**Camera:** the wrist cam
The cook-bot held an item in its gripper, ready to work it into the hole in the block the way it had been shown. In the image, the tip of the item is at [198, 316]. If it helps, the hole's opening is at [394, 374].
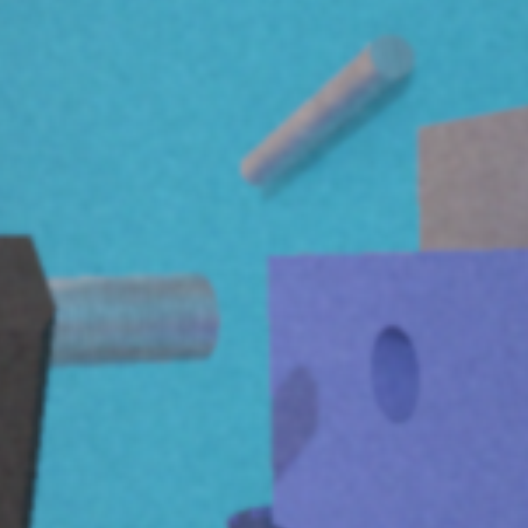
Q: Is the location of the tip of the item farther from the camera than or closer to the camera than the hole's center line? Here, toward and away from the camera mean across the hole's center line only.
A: Farther

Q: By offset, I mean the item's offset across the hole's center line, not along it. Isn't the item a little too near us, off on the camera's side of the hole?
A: No

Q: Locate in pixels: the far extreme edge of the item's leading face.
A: [178, 318]

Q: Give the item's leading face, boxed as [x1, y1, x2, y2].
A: [178, 273, 219, 361]

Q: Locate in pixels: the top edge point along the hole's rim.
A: [391, 325]

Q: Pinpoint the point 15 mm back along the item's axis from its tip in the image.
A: [79, 322]

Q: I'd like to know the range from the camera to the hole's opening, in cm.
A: 17.6 cm

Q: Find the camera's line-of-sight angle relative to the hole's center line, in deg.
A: 63°

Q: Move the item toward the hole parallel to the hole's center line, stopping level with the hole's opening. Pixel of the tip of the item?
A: [383, 311]

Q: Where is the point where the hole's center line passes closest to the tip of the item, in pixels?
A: [207, 380]

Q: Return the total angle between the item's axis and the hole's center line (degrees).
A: 6°
